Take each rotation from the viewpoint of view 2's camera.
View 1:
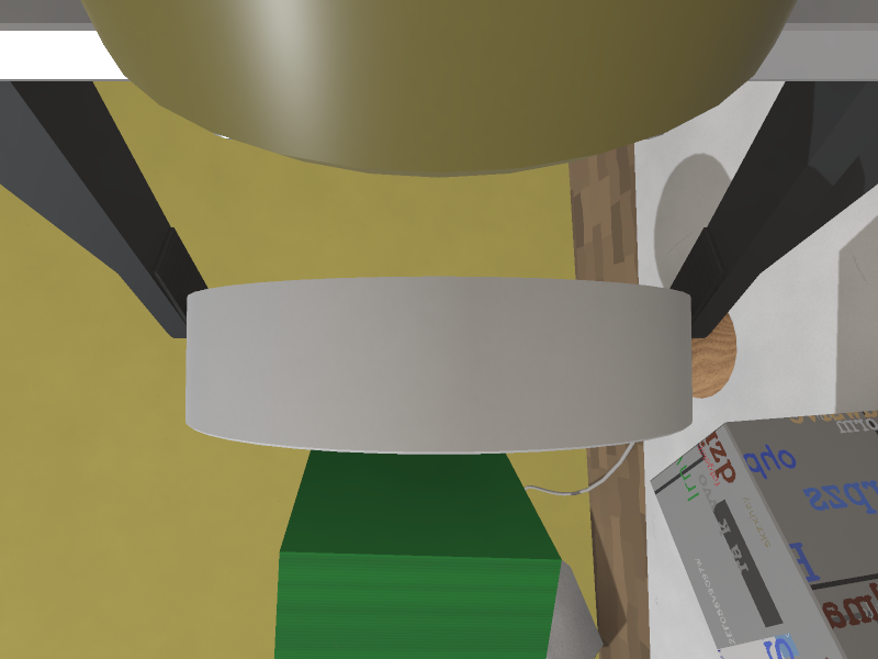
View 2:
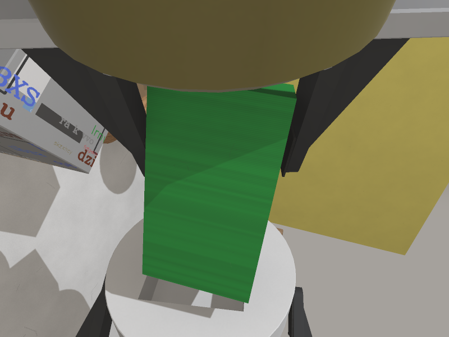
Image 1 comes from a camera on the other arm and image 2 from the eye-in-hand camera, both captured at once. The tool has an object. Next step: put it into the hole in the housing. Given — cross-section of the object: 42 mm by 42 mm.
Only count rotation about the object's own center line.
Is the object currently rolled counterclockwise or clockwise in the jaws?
clockwise
